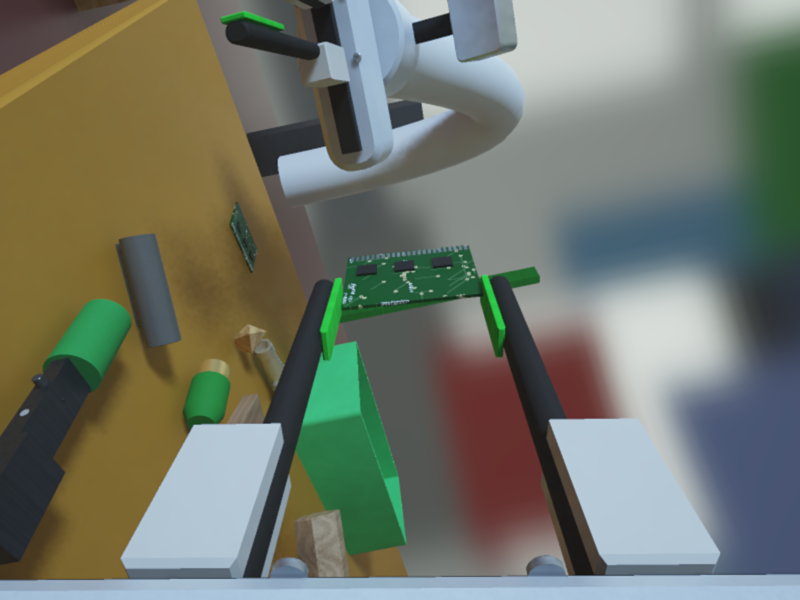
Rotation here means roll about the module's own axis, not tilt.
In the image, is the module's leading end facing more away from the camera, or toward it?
Away
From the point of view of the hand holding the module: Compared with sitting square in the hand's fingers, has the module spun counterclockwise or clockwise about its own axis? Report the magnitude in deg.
4° counterclockwise
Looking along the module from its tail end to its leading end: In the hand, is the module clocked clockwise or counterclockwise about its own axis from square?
Counterclockwise
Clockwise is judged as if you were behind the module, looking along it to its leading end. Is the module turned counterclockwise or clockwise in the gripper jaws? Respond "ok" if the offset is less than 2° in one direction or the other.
Counterclockwise
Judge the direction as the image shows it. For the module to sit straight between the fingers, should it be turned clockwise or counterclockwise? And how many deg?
4° clockwise
